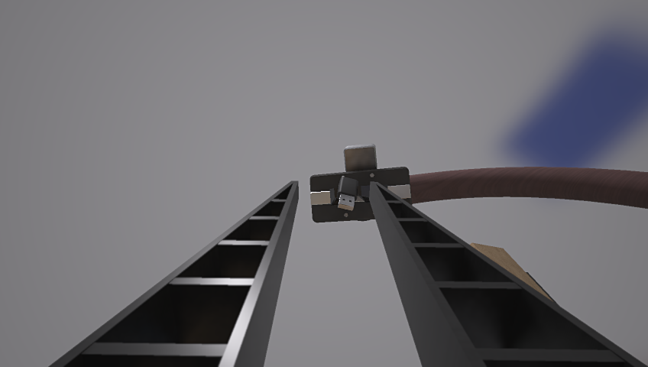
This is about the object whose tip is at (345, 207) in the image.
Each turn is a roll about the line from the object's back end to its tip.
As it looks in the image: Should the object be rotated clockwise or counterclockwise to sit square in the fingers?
counterclockwise
